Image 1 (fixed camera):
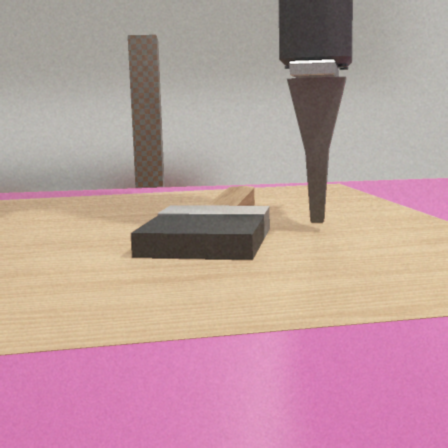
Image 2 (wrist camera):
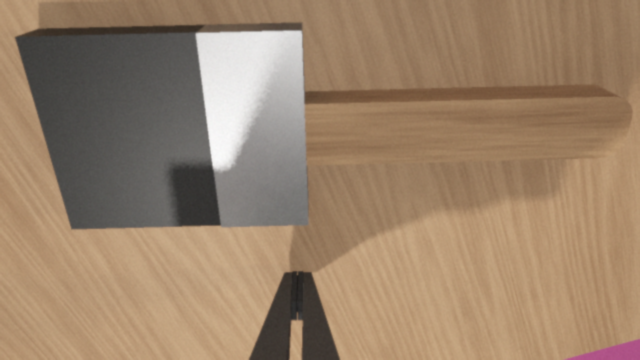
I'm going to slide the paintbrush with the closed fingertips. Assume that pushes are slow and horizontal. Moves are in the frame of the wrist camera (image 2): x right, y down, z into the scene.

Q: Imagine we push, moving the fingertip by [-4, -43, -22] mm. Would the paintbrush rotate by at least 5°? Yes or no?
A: No

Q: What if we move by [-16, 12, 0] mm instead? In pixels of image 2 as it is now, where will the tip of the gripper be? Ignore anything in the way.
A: [250, 314]
